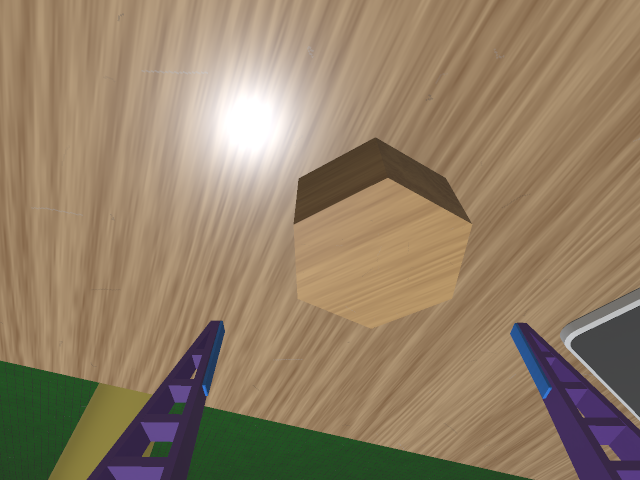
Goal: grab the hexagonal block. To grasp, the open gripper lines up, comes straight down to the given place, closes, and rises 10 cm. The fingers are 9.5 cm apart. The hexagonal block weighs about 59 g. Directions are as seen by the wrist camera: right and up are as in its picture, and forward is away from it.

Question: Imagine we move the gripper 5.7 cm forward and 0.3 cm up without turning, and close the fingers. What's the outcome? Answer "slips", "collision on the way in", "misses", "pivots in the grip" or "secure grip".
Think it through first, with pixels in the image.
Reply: Open fingertips: (253, 293) and (451, 295)
Their height above the table: 0.4 cm
Way in: clear.
Between the pads: nothing. They close 0.6 cm to the side of it.
Answer: misses

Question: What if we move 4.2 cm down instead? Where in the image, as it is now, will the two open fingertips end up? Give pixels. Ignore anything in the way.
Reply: (224, 452) and (512, 454)

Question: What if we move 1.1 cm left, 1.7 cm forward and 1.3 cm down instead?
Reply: (205, 350) and (460, 351)

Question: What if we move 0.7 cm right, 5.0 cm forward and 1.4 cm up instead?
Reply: (267, 272) and (473, 273)
